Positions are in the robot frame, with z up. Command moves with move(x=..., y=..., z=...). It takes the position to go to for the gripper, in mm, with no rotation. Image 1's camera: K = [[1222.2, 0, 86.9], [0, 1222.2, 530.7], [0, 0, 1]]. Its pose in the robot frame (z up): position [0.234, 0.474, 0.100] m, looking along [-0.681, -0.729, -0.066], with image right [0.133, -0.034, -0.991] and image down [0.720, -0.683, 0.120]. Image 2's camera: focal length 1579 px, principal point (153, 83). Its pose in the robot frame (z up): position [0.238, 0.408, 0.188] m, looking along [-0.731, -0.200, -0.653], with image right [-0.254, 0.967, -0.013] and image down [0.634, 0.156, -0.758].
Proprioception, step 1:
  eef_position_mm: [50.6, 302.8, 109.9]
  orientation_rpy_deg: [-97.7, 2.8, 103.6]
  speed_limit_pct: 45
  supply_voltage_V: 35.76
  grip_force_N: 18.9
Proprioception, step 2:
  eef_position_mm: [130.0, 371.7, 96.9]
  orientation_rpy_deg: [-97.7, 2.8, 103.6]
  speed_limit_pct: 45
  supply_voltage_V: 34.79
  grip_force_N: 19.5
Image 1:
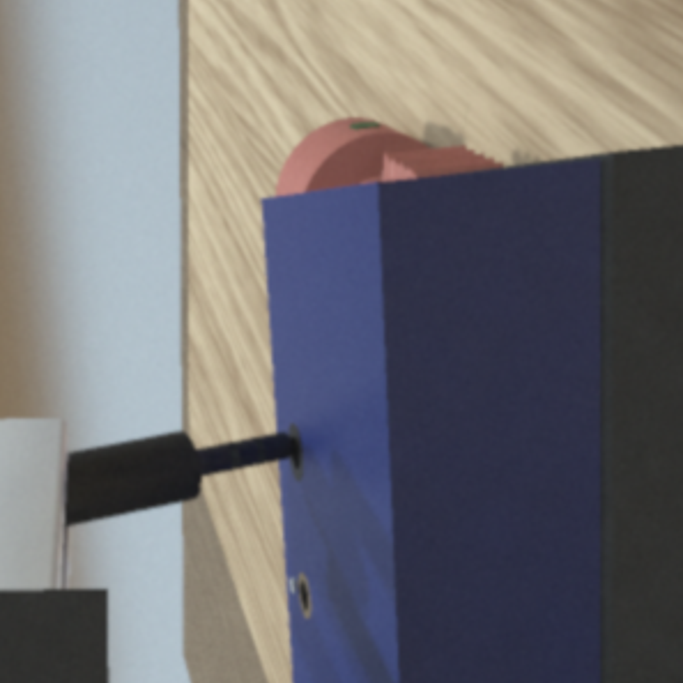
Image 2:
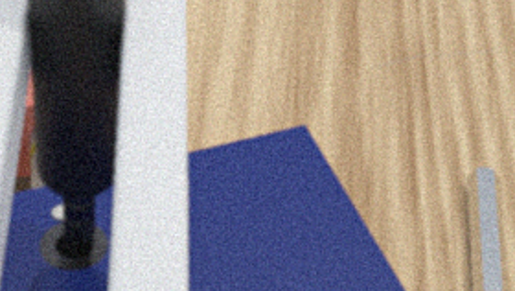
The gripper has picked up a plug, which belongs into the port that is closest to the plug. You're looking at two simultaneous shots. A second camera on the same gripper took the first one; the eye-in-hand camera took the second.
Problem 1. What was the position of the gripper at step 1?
[50.6, 302.8, 109.9]

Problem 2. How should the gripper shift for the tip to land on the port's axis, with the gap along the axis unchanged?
move(x=131.3, y=371.4, z=96.9)

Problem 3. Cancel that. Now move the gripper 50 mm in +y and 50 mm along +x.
move(x=180.0, y=421.7, z=96.9)
